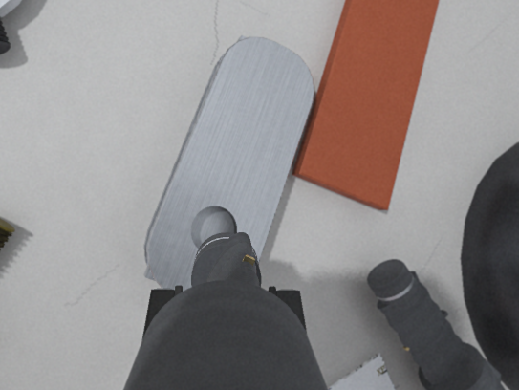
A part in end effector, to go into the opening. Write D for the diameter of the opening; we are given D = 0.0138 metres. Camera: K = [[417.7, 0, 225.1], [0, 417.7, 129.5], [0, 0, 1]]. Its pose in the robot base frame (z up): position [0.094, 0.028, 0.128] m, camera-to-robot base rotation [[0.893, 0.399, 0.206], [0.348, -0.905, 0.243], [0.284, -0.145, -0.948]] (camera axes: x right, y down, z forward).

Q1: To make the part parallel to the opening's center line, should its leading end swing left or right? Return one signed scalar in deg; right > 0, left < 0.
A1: -16

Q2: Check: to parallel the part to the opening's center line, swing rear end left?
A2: no

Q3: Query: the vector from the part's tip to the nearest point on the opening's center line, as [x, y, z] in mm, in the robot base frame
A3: [3.9, 5.9, 0.0]

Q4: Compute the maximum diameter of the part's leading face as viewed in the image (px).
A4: 59 px

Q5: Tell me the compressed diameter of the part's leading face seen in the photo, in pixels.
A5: 59 px

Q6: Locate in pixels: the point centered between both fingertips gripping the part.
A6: (225, 303)

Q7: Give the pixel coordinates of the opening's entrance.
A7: (214, 230)

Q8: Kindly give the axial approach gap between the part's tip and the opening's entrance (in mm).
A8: 31.3 mm

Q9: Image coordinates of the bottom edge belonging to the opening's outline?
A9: (214, 255)

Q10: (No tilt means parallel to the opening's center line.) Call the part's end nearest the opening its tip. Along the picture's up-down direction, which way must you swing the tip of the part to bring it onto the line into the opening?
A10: Downward

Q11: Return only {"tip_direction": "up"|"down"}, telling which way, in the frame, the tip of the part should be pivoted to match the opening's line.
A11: {"tip_direction": "down"}

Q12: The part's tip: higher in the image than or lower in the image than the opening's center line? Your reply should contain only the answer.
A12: lower

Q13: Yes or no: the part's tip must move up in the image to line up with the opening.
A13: yes

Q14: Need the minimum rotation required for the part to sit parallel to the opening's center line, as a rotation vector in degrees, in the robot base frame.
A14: [-15, 12, 0]

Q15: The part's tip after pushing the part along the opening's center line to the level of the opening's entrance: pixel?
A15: (194, 245)

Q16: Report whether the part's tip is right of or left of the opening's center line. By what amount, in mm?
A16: left, 5.8 mm

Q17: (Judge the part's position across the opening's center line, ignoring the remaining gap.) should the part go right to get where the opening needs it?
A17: yes

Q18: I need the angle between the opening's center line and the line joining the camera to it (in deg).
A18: 16°

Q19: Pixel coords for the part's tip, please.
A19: (226, 262)

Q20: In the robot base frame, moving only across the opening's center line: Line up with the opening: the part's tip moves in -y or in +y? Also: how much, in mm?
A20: +y, 5.9 mm

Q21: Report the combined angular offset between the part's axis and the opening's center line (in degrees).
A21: 19°
